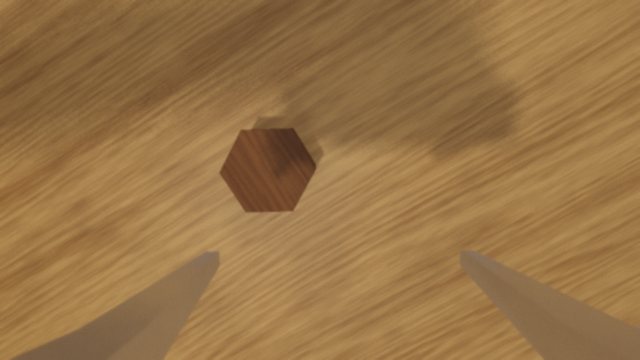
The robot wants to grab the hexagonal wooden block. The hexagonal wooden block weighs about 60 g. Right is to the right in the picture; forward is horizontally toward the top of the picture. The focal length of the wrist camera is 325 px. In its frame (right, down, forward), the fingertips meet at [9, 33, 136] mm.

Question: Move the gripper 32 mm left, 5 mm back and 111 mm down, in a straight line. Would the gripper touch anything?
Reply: No.

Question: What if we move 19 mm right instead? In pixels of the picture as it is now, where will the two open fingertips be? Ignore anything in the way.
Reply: [265, 257] and [505, 257]

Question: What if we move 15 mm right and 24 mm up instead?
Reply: [242, 285] and [532, 284]

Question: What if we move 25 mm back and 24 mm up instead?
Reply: [203, 350] and [483, 348]

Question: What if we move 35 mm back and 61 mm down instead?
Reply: [251, 272] and [413, 271]

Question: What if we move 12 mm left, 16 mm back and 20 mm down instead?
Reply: [208, 272] and [416, 272]

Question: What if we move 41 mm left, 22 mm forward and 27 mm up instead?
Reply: [64, 227] and [377, 226]

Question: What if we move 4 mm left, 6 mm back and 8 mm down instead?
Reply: [215, 263] and [441, 262]
